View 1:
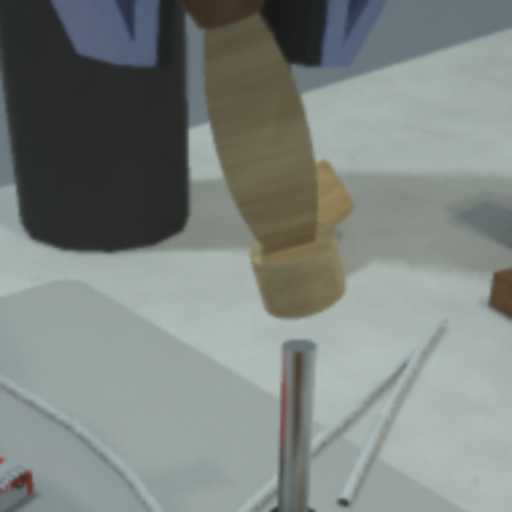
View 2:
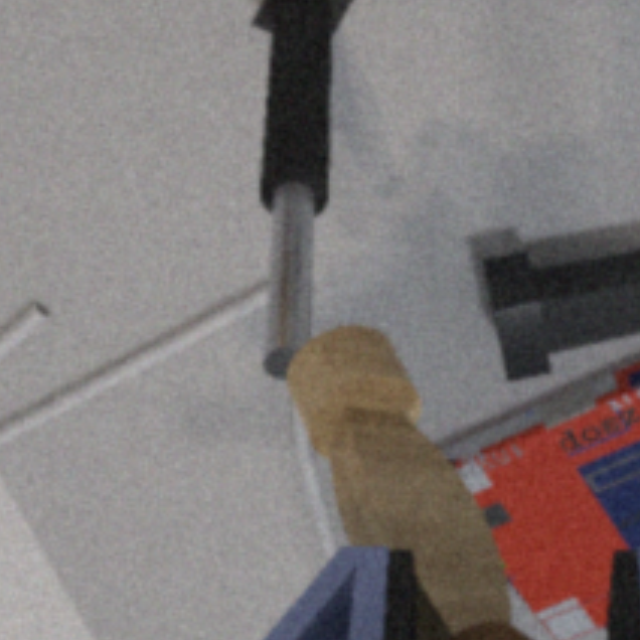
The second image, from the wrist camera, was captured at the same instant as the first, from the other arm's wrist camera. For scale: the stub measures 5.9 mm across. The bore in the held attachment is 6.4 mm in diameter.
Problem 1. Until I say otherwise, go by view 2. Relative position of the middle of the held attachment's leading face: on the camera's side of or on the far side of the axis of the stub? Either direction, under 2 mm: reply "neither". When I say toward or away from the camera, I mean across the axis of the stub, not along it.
Camera's side

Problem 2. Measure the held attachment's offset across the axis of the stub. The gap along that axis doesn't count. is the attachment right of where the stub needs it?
yes

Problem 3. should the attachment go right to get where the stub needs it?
no

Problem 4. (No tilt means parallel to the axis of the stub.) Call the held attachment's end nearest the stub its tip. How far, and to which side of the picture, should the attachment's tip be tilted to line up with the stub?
19° to the right

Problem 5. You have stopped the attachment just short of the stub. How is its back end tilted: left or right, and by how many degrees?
Right, 19°
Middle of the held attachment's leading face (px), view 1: (305, 296)
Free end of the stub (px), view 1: (299, 345)
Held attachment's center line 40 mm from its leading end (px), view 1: (231, 20)
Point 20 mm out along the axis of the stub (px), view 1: (304, 227)
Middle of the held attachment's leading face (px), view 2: (340, 366)
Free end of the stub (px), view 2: (286, 364)
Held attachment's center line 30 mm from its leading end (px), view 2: (435, 565)
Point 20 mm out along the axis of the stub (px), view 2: (281, 486)
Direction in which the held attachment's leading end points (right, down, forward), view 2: [-0.39, -0.66, 0.64]
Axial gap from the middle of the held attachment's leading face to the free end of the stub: 13.6 mm
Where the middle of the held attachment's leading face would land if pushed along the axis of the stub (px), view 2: (340, 286)
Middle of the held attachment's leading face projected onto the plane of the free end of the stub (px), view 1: (301, 380)
